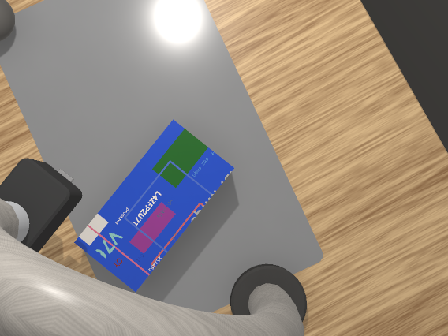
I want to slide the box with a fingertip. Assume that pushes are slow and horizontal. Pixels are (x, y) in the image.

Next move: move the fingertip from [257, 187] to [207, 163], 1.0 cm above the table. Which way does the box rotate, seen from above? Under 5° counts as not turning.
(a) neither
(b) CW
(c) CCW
c
